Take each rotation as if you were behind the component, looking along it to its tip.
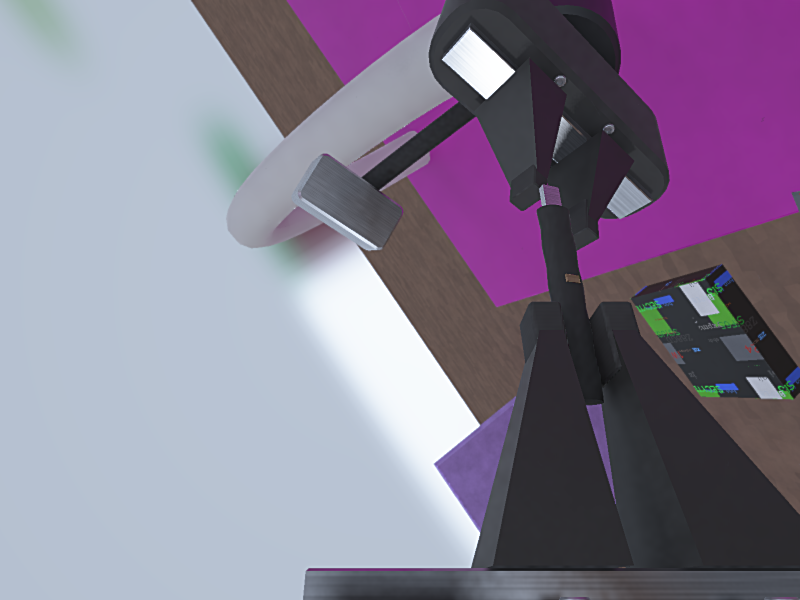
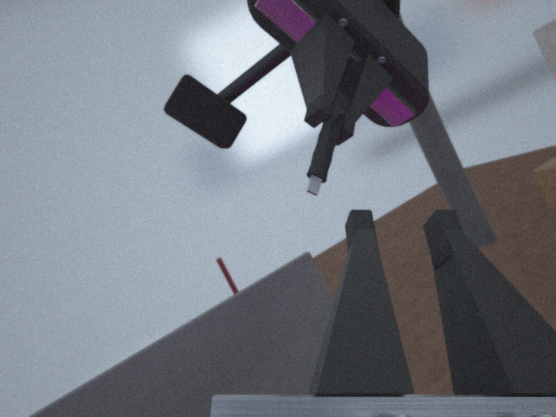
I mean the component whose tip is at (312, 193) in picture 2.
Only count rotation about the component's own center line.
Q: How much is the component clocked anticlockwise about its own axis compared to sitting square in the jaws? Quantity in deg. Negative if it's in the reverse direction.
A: -17

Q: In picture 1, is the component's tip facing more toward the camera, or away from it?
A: away

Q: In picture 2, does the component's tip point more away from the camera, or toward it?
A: toward
